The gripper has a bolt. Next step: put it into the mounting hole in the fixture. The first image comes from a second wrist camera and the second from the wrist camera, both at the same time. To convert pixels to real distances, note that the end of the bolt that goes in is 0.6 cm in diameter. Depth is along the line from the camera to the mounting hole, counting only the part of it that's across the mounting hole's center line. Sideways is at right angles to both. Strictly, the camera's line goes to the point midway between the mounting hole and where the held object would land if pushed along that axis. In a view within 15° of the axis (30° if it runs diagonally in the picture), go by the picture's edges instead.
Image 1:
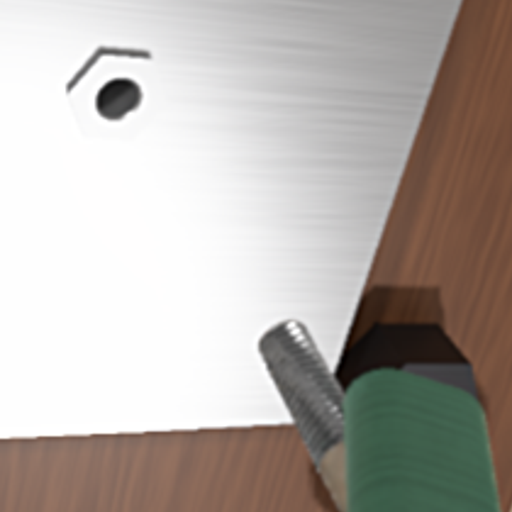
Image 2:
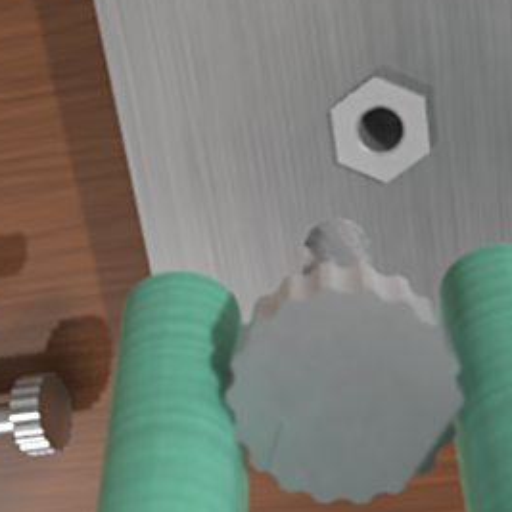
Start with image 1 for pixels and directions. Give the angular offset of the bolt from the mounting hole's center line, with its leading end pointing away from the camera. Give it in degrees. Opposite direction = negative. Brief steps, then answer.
Leading end at (281, 338)
10 mm back along its center line: (318, 407)
If it were straight, that would be at (319, 398)
The difference has a component of 7.6 px further from the camera
At about 6.84 px/mm, that's 7.6 / 6.84 = 1.1 mm
Its back end leans asin(1.1 / 10) = 6° that way, so its leading end points nearer to the camera
So: -6
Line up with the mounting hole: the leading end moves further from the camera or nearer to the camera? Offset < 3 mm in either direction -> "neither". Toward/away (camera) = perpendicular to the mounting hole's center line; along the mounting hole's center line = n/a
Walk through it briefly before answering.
Image 1: leading end at (281, 338), mounting hole at (118, 99)
Image 2: leading end at (336, 249), mounting hole at (380, 130)
Let g be the gap along the axis, d the offset away from image 1's camera, and s the offset to the right in image 1
s ≈ 0.8 mm
In image 1 it looks 30.7 mm out along the axis: 0.54 g + 0.84 d = 30.7
In image 2 it looks 11.1 mm out along the axis: 0.22 g - 0.9 d - 0.38 s = 11.1
Solving: g = 55.5 mm, d = 0.9 mm
So: neither
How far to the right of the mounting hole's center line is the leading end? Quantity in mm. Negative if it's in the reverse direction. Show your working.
Leading end at (281, 338), mounting hole at (118, 99)
Gap along the axis ≈ 55.8 mm
Pushed straight in, it lands at (125, 100)
Its miss has a component of 5.4 px to the right
Scale that way ≈ 7.24 px/mm
Offset = 5.4 / 7.24 = 0.7 mm
So: 0.7
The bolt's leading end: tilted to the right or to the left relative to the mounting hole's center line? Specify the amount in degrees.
4° right
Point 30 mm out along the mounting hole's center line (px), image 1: (191, 211)
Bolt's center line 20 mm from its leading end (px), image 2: (340, 323)
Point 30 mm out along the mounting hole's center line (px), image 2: (361, 186)
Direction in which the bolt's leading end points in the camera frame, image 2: [0.01, -0.35, 0.94]
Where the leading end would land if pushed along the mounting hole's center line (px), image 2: (380, 122)
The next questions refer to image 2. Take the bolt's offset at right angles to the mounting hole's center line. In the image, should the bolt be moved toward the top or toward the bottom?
Bottom
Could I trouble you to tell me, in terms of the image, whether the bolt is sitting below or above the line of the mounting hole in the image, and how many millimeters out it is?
Above, 1.1 mm
